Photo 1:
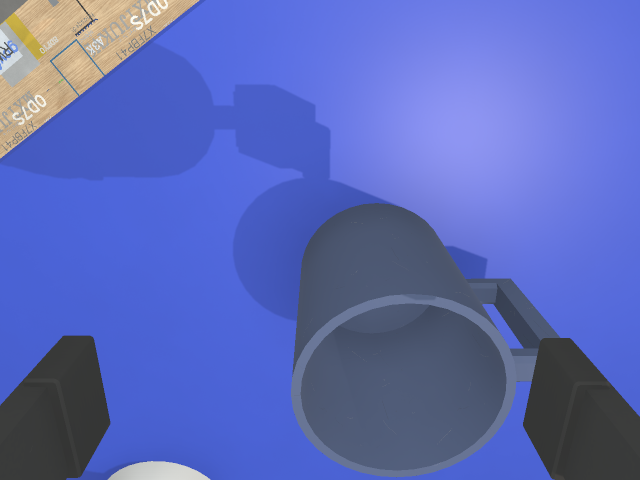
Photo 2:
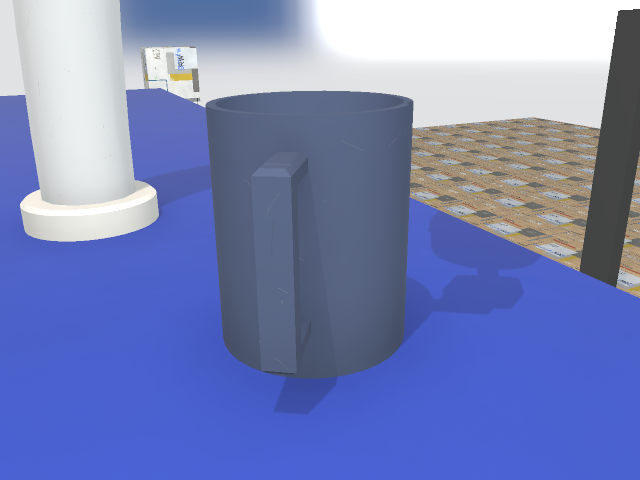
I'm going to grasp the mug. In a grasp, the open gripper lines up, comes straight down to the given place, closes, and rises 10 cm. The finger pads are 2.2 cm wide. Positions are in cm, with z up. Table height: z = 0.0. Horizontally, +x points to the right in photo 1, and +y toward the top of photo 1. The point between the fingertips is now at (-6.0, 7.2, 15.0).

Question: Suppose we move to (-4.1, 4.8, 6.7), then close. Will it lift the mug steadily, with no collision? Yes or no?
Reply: No

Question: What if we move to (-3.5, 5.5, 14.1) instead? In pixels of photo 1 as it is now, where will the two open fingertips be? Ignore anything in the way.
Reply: (225, 412) and (602, 414)

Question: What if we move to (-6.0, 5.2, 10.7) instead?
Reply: (168, 344) and (466, 346)

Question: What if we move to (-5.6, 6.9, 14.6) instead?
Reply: (128, 380) and (539, 382)

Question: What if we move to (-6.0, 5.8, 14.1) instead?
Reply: (126, 404) and (507, 406)
